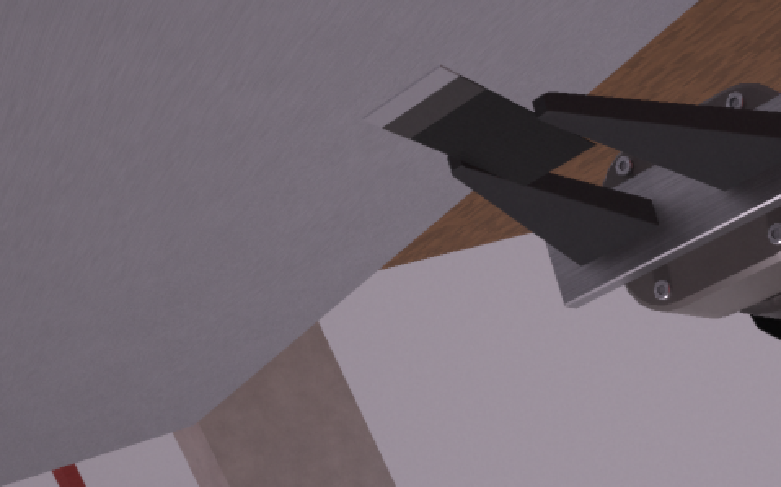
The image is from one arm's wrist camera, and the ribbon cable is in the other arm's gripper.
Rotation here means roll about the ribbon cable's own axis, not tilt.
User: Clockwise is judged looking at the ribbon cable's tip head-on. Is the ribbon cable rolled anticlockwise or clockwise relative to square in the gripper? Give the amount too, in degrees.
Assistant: 0°
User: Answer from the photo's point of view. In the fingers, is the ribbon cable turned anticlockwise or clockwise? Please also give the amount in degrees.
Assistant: 0°
